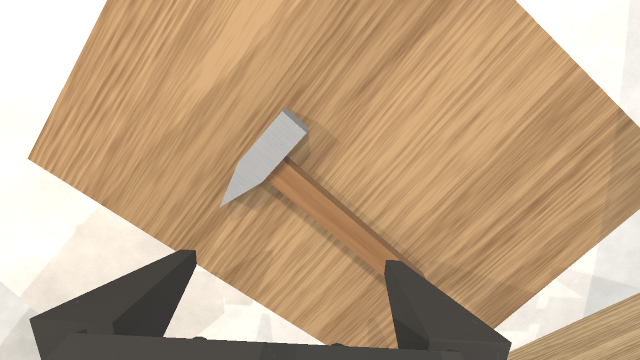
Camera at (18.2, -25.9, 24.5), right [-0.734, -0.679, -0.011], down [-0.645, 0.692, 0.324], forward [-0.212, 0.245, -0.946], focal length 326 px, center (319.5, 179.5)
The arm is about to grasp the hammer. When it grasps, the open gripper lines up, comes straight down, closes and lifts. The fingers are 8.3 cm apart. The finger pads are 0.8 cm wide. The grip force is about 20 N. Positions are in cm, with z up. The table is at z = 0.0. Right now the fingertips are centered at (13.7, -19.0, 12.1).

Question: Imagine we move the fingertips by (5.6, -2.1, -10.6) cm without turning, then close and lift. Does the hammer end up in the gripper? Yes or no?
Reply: No

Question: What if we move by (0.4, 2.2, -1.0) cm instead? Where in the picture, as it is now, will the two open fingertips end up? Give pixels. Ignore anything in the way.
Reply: (170, 269) and (342, 278)

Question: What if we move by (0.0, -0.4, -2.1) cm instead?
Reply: (216, 229) and (383, 237)
